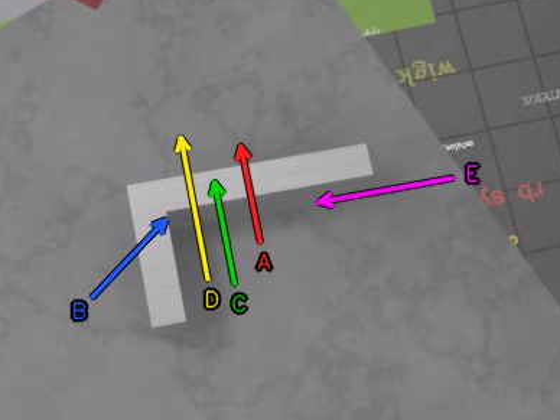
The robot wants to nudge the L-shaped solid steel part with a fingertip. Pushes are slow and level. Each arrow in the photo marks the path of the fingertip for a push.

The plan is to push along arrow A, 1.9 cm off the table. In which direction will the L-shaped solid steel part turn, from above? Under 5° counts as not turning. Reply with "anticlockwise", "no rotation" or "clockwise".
anticlockwise
